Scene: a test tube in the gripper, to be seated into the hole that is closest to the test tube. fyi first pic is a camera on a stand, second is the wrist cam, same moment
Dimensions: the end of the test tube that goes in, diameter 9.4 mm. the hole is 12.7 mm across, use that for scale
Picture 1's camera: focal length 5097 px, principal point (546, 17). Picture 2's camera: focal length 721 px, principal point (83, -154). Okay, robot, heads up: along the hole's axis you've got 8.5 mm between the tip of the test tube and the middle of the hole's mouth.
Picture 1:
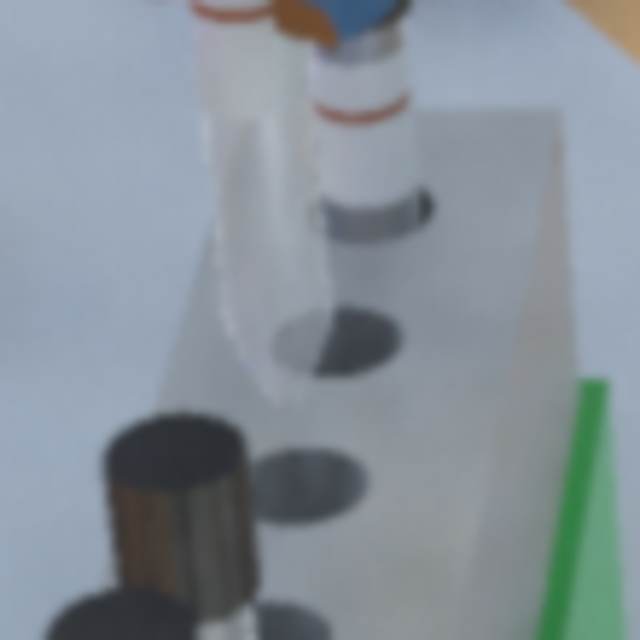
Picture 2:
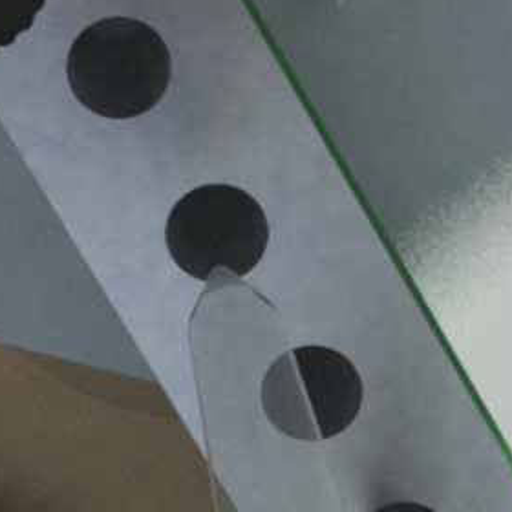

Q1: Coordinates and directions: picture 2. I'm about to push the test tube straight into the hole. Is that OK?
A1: Yes. It's lined up and straight, so push it straight in.
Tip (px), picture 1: (287, 402)
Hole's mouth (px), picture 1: (300, 486)
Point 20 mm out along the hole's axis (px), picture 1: (281, 299)
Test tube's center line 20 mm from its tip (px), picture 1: (267, 210)
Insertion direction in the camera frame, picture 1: [0.06, 0.87, 0.48]
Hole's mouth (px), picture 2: (216, 233)
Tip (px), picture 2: (221, 275)
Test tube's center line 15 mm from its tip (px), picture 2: (248, 384)
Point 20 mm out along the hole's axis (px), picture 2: (253, 361)
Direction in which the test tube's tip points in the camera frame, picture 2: [0.03, -0.06, 1.00]
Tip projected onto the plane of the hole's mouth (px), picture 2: (208, 229)
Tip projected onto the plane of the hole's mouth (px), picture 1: (295, 480)
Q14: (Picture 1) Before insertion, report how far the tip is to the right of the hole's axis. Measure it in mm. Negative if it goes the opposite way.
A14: -0.4
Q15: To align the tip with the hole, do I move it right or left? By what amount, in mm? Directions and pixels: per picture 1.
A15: 0.4 mm right
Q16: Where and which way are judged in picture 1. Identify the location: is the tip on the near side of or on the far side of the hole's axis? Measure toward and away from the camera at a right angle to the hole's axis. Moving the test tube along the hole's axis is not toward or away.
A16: Far side
